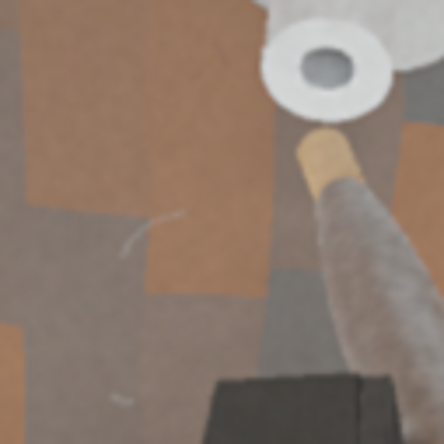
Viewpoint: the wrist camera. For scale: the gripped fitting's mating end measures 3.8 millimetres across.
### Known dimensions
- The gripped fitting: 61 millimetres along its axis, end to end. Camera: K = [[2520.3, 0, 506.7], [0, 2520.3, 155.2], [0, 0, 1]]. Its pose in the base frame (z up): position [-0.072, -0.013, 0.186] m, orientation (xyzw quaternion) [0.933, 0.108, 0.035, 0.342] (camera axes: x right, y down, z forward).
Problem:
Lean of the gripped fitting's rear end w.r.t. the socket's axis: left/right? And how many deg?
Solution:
13° right
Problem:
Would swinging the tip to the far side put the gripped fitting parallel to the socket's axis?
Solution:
no
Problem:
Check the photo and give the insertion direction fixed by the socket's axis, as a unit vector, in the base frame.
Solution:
[0.00, 0.00, -1.00]
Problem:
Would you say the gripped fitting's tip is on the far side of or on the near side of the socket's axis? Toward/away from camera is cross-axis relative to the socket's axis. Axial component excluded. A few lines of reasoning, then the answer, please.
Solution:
Tip at [323, 149], socket at [327, 70]
Gap along the axis ≈ 7.9 mm
Pushed straight in, it lands at [329, 83]
Its miss has a component of 12.7 px to the far side
Scale that way ≈ 10.2 px/mm
Offset = 12.7 / 10.2 = 1.2 mm
Answer: far side
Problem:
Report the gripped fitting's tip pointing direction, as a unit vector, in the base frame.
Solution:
[-0.20, -0.25, -0.95]
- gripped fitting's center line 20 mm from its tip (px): [377, 286]
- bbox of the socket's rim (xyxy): [299, 48, 355, 92]
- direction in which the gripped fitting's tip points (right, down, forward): [-0.25, -0.47, 0.85]
